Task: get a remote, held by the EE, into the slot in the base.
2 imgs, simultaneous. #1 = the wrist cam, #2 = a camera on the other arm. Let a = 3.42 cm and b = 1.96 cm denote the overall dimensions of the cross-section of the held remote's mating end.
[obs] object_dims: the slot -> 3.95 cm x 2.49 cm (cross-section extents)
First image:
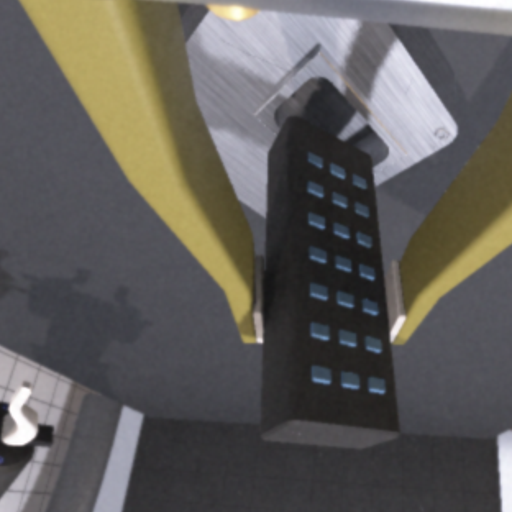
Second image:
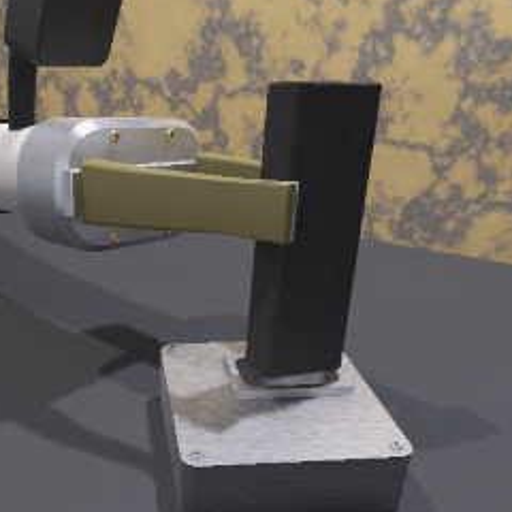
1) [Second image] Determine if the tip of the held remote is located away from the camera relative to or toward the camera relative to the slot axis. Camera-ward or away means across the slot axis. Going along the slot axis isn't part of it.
toward
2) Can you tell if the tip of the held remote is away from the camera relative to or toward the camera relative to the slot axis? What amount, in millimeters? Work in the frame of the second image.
toward, 6 mm
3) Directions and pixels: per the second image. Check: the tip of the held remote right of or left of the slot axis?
right
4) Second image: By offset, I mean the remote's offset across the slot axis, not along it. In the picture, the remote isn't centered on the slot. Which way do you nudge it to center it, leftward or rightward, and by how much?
Leftward, 2 mm
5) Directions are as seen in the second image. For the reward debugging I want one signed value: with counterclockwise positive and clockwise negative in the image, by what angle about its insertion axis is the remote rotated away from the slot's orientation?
16°
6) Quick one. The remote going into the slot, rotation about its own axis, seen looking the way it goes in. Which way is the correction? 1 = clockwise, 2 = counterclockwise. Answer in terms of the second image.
1
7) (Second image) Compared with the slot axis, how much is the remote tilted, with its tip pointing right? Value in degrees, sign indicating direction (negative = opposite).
0
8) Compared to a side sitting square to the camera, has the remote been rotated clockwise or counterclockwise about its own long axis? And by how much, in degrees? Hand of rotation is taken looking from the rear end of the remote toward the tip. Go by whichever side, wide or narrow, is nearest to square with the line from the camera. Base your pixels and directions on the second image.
counterclockwise, 34°
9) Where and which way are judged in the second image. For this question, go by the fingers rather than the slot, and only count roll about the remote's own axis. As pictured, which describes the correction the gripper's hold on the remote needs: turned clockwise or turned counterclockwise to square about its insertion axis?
It needs to be turned counterclockwise.
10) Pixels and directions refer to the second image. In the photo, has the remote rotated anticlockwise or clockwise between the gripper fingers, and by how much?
It has rotated 26° clockwise between the fingers.
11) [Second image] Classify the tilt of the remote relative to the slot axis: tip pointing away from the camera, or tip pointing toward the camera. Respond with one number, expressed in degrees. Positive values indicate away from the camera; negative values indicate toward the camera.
-7
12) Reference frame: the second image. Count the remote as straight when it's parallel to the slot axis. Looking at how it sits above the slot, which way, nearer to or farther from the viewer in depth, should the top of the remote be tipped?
Toward the viewer
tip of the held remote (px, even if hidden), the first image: (320, 156)
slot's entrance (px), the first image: (333, 136)
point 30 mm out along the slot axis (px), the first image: (327, 205)
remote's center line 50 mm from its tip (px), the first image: (325, 273)
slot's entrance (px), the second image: (286, 369)
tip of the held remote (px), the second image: (292, 366)
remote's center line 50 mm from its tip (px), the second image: (306, 239)
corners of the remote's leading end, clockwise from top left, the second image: (244, 362), (314, 354), (340, 369), (266, 379)
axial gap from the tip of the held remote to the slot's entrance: 5 mm
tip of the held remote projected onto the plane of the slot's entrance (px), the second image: (290, 376)
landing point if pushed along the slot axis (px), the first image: (321, 145)
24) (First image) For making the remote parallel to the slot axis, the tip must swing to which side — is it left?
no
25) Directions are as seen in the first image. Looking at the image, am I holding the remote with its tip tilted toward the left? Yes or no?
Yes
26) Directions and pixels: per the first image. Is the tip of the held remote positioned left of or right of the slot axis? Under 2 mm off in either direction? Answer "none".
left
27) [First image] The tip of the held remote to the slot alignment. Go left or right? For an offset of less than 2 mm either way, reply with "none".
right
